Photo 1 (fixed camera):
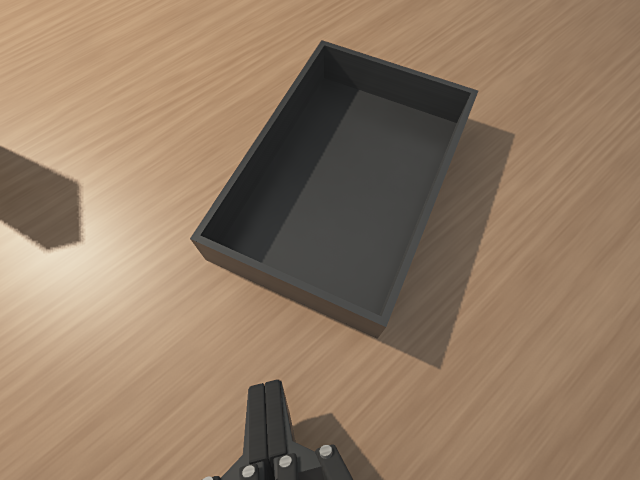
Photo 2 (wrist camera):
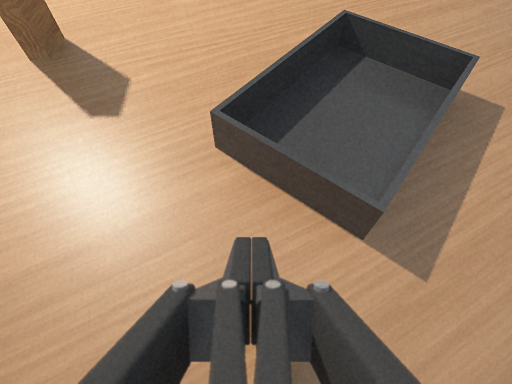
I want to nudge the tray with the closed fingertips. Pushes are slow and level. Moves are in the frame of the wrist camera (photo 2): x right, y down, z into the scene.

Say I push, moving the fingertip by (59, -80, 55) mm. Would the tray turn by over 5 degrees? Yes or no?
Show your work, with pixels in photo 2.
The push goes from (251, 261) to (341, 120).
In photo 2, it goes mostly up.
The center of mass is at (349, 107). Projected to the push's height, it's at (352, 98).
The push's line passes through the center of mass.
Pushing up, through the center of mass, slides it with almost no turn.
Answer: No

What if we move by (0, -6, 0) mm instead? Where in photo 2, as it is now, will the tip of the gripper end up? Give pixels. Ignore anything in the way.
(251, 248)

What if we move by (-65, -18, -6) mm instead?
(108, 225)

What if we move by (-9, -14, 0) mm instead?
(232, 232)

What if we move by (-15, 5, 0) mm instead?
(218, 272)
